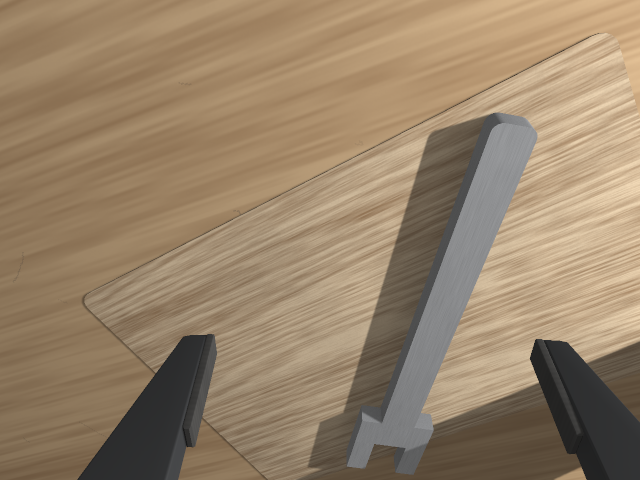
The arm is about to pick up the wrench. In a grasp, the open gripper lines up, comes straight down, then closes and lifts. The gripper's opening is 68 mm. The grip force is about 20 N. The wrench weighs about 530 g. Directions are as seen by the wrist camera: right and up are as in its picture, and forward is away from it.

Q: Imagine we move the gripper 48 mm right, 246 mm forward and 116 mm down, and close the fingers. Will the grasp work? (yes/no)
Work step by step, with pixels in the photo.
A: Open fingertips: (358, 451) and (462, 453)
Their height above the table: 6 mm
Way in: a finger hits the wrench at (356, 462).
Answer: no

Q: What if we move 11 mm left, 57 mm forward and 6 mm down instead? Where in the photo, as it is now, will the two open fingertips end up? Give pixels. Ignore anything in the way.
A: (214, 328) and (428, 331)

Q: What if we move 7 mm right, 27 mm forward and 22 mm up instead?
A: (261, 240) and (518, 243)

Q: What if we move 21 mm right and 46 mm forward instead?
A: (314, 315) and (543, 318)
